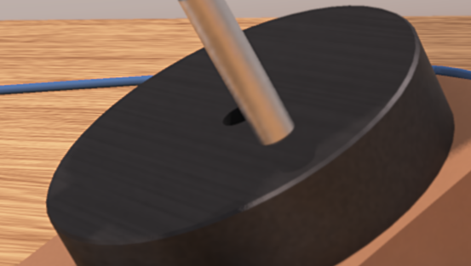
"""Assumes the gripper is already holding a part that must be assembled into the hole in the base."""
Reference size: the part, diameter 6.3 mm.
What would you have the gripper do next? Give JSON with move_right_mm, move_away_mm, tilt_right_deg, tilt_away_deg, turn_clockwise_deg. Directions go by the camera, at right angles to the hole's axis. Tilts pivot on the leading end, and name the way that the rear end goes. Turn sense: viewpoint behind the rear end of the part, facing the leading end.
{"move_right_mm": -4.0, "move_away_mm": 29.0, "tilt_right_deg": 2, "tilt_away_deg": -3, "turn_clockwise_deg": 0}
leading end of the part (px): [278, 136]
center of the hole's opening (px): [240, 114]
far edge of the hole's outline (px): [236, 107]
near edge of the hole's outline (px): [243, 121]
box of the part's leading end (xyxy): [264, 127, 292, 145]
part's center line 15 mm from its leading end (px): [233, 57]
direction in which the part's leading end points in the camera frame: [0.49, 0.81, 0.33]
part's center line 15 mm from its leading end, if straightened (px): [237, 57]
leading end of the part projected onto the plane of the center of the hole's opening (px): [294, 168]
